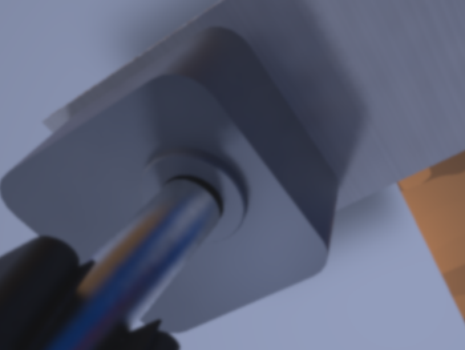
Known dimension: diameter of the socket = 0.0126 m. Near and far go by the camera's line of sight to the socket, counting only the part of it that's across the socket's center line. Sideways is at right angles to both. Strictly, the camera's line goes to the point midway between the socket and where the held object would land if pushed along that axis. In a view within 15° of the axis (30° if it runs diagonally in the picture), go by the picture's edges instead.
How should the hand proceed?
Tilt the grasped pipe's tail end 9° to the right and 9° toward the viewer, pivoting on its leading end. Then slide it straight in.
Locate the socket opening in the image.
(193, 202)
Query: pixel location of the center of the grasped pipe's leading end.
(191, 206)
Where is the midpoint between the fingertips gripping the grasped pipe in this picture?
(81, 313)
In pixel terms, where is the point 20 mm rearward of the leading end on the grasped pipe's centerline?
(135, 266)
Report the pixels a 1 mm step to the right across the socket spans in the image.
5.2
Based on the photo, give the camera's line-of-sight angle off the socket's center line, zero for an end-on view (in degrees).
37
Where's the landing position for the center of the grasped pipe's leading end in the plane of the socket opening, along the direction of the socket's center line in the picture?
(193, 202)
